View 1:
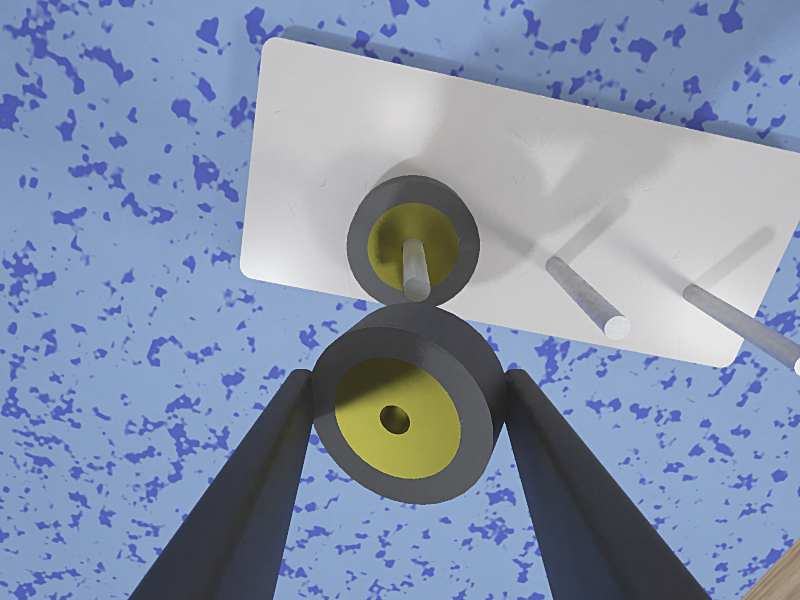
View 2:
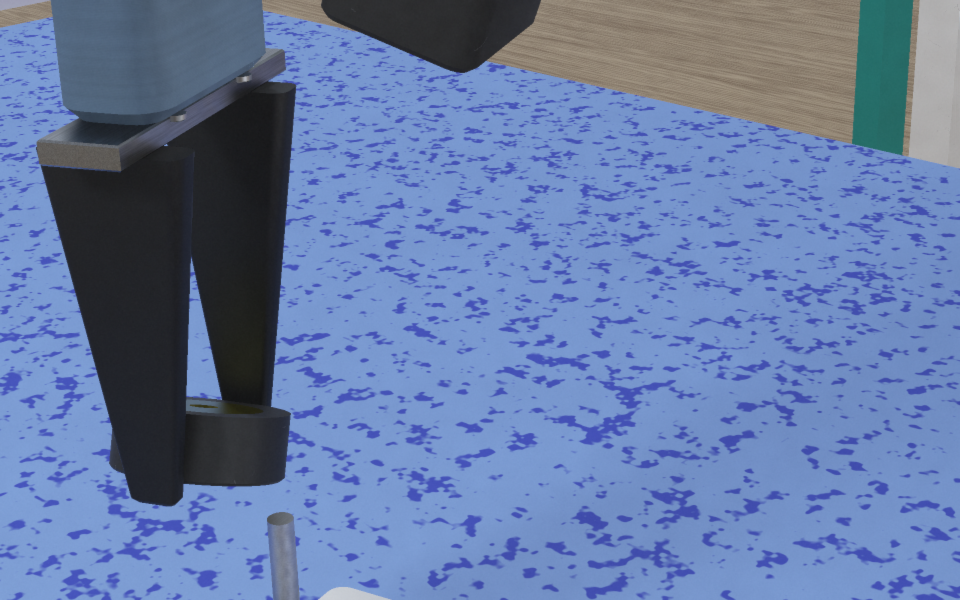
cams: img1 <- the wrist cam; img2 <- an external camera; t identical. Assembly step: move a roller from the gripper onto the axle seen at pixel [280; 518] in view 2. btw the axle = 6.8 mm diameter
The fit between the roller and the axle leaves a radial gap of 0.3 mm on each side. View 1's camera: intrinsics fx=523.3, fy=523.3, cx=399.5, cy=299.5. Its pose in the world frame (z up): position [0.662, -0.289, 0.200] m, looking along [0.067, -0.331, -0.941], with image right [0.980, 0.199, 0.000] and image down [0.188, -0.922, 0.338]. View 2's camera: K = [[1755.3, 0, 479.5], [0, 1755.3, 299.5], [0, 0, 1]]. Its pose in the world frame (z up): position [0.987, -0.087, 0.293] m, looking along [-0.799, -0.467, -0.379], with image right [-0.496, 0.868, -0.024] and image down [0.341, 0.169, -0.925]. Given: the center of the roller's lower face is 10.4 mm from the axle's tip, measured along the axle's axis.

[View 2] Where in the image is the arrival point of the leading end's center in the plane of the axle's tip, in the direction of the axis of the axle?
[200, 508]
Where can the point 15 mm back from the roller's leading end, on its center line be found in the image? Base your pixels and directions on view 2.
[202, 414]
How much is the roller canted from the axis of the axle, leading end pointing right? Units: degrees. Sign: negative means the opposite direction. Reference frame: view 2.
-10.2
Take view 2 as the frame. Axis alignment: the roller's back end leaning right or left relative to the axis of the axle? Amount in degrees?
right, 10.2°
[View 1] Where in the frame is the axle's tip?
[417, 289]
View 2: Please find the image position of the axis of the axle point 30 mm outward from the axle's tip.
[272, 412]
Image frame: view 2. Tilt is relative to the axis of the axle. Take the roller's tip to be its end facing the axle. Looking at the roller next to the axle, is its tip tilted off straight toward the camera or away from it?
Its tip is tilted off toward the camera.
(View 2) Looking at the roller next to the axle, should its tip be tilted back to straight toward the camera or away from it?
Its tip should be tilted back away from the camera.
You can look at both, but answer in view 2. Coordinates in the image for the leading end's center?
[197, 472]
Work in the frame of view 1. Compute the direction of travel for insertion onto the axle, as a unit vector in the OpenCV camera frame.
[0.00, -0.34, 0.94]
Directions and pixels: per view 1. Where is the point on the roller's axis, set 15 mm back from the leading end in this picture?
[398, 415]
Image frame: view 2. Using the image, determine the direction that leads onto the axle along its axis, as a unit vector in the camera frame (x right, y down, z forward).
[0.02, 0.92, 0.38]
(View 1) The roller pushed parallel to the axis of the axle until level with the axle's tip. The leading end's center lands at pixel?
[419, 366]
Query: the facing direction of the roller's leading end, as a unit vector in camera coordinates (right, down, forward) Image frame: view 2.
[-0.10, 0.99, 0.02]
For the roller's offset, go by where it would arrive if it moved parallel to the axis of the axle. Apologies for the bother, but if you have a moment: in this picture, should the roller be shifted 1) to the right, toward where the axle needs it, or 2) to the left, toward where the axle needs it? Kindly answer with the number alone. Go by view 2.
1
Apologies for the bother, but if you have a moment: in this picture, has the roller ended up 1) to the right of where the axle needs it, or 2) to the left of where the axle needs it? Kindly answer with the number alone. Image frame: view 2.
2
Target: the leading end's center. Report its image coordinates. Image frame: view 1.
[420, 385]
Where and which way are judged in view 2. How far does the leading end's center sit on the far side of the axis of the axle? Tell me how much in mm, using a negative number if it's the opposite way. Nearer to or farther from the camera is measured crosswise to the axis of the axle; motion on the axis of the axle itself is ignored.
10
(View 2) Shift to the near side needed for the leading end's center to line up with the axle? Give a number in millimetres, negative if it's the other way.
10
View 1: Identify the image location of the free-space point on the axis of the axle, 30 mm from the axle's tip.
[421, 336]
